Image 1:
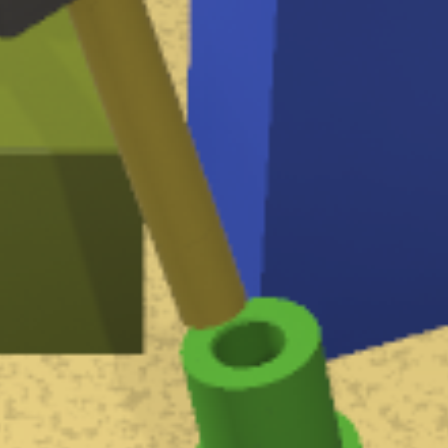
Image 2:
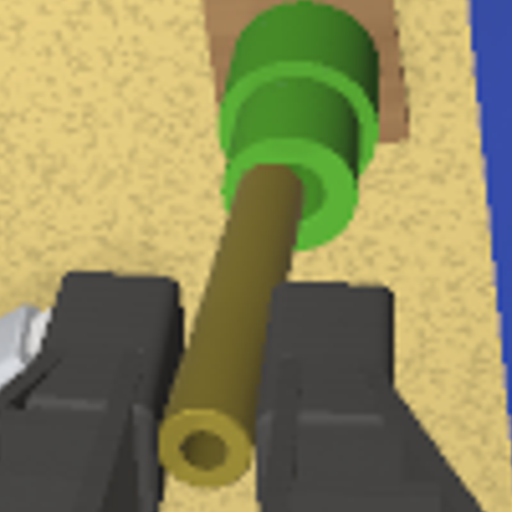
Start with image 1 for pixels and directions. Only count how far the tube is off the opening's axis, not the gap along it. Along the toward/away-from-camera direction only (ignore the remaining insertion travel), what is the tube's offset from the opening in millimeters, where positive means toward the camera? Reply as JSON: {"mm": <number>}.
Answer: {"mm": -1}
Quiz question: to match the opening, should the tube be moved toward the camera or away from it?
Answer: Toward it
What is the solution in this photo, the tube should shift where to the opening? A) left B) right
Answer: B
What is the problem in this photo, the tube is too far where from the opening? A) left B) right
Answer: A
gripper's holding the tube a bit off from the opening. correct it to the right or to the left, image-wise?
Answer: to the right
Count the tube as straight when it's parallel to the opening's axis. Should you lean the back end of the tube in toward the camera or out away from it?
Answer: toward
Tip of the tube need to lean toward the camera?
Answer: No
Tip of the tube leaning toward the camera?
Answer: Yes
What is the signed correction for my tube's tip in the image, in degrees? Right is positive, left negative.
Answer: -6°
